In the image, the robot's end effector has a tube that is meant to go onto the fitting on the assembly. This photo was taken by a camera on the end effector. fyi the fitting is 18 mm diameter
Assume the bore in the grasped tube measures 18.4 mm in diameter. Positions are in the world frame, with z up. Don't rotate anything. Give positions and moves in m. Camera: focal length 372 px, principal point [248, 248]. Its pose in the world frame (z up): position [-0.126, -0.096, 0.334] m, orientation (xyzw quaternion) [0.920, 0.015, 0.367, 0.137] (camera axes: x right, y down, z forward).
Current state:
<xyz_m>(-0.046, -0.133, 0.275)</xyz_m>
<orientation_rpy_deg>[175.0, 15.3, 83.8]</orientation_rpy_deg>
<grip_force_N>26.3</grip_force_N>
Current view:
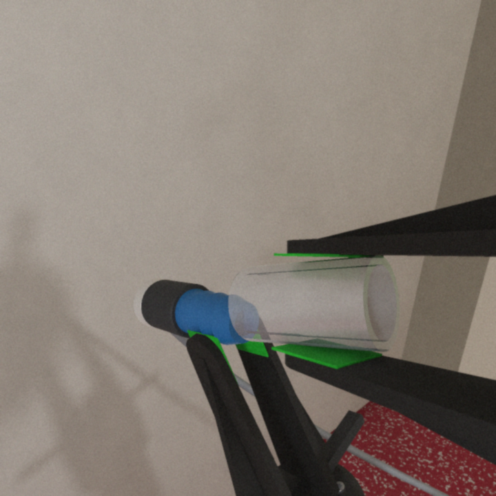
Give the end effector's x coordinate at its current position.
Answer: -0.046
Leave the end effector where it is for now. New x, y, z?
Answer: (-0.046, -0.133, 0.275)
